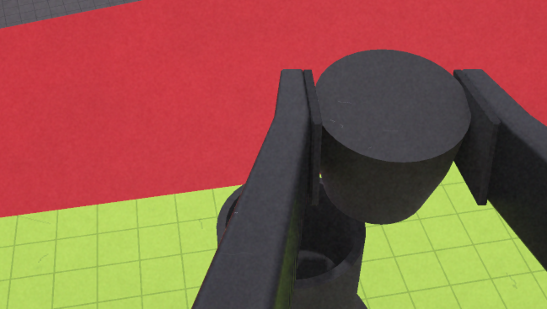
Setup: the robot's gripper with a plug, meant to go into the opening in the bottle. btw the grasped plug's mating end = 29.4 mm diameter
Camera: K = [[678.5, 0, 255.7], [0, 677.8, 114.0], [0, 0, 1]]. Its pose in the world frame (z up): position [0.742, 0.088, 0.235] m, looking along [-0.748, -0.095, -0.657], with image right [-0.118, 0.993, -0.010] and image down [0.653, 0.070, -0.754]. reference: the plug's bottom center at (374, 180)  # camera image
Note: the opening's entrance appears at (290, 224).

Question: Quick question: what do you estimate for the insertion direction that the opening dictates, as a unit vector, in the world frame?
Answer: [0.00, 0.00, -1.00]
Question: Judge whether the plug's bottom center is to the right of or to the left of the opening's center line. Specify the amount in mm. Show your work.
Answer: Bottom at (374, 180), opening at (290, 224)
Gap along the axis ≈ 8.0 mm
Pushed straight in, it lands at (371, 204)
Its miss has a component of 77.9 px right
Scale that way ≈ 4.34 px/mm
Offset = 77.9 / 4.34 = 17.9 mm
So: Right, 17.9 mm
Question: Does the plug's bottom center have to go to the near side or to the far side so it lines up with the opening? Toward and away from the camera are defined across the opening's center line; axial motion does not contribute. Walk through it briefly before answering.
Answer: Bottom at (374, 180), opening at (290, 224)
Gap along the axis ≈ 8.0 mm
Pushed straight in, it lands at (371, 204)
Its miss has a component of 29.2 px to the far side
Scale that way ≈ 3.28 px/mm
Offset = 29.2 / 3.28 = 8.9 mm
So: Near side
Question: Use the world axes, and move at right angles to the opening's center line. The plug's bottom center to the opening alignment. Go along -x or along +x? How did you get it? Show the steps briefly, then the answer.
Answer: Move right ≈ -17.9 mm, along [0.04, 1.00, 0.00]
Move to the far side ≈ -8.9 mm, along [-1.00, 0.04, 0.00]
x: -17.9 × 0.04 + -8.9 × -1.0 = 8.2 mm
So: +x
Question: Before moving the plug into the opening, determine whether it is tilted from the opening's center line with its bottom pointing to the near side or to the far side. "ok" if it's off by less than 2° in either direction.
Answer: Far side
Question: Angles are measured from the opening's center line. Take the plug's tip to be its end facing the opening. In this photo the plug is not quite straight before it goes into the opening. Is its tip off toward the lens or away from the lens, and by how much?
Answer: Away from the lens, 6°
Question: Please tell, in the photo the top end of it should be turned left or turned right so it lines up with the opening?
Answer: left
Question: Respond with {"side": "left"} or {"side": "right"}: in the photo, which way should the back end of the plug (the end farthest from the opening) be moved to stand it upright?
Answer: {"side": "left"}
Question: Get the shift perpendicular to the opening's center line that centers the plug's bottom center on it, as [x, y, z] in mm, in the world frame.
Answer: [8.2, -18.3, 0.0]
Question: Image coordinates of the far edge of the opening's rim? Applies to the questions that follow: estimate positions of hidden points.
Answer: (298, 177)
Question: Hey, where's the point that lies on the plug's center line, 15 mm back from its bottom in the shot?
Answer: (383, 137)
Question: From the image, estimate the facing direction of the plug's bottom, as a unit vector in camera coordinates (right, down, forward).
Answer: [0.00, 0.68, 0.73]
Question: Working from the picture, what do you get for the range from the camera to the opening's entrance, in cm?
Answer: 15.8 cm
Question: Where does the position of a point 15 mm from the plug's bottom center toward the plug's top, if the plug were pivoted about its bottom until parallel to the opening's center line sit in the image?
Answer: (382, 132)
